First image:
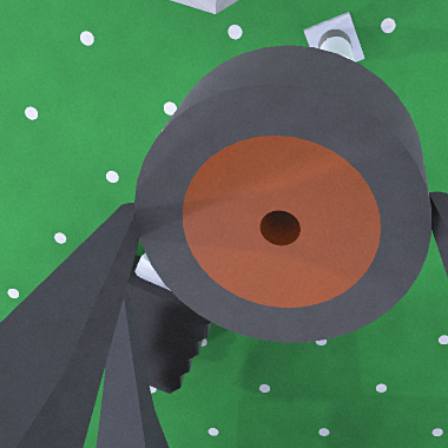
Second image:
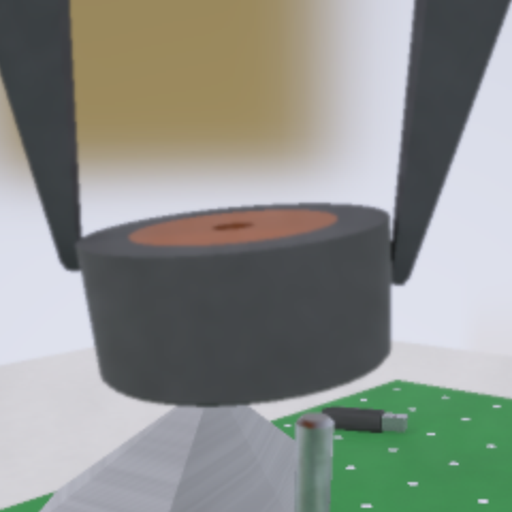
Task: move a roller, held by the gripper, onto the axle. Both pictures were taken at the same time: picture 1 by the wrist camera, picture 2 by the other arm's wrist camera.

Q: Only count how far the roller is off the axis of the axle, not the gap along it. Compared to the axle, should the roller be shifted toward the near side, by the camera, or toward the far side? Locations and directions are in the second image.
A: Toward the near side, 3 mm.
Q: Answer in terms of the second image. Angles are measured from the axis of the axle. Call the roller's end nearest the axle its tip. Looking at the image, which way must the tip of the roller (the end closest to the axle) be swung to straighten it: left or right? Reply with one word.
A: left
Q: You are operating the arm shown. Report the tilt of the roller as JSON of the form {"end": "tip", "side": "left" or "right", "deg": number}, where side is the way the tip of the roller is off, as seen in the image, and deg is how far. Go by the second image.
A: {"end": "tip", "side": "right", "deg": 5}
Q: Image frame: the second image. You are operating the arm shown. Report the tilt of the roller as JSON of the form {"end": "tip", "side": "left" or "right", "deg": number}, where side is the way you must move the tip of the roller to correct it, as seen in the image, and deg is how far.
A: {"end": "tip", "side": "left", "deg": 5}
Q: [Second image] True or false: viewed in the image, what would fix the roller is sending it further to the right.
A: True
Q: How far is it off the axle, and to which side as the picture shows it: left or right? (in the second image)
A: 12 mm to the left
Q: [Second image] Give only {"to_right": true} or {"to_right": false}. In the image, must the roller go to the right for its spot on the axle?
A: {"to_right": true}
